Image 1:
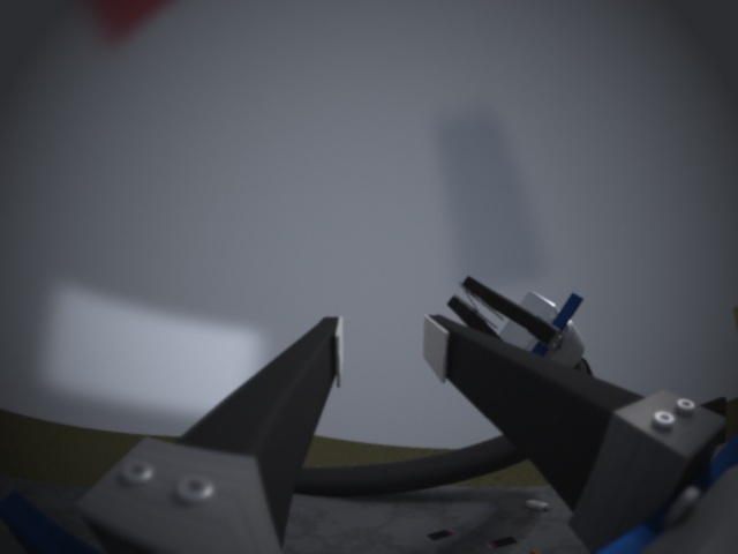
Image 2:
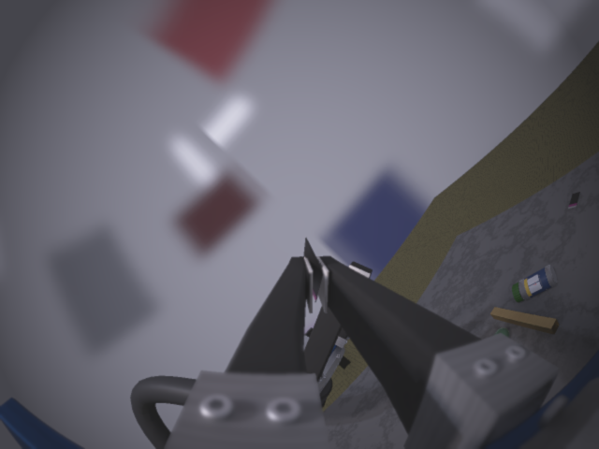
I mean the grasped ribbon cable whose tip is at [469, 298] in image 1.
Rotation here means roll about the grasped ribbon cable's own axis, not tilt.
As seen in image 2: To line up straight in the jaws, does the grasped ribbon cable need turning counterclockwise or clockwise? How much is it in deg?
clockwise, 19.5°
